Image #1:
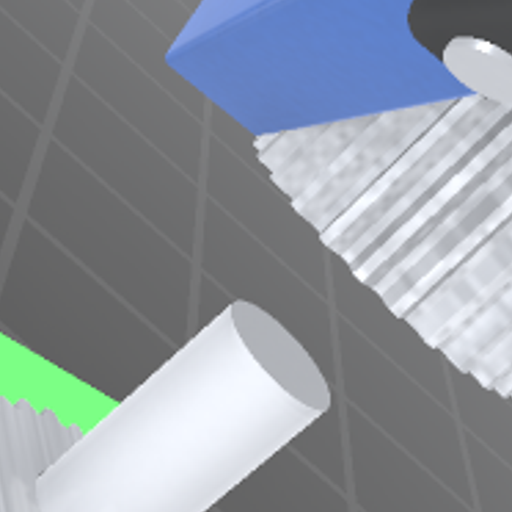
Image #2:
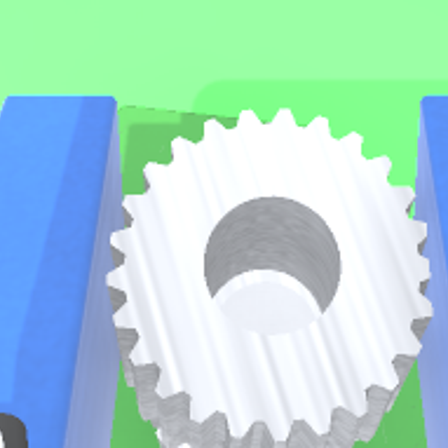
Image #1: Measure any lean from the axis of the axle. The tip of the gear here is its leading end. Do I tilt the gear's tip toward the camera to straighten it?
No.
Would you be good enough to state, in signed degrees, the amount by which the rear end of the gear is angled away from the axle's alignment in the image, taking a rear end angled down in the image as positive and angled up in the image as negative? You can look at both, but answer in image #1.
-2.5°
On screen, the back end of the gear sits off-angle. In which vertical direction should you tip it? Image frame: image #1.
Down
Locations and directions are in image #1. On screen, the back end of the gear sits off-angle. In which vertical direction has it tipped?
Up
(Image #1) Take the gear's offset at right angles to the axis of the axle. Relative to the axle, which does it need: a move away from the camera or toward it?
away
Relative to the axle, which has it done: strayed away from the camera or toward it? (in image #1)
toward
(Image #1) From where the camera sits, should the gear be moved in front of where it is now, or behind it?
behind
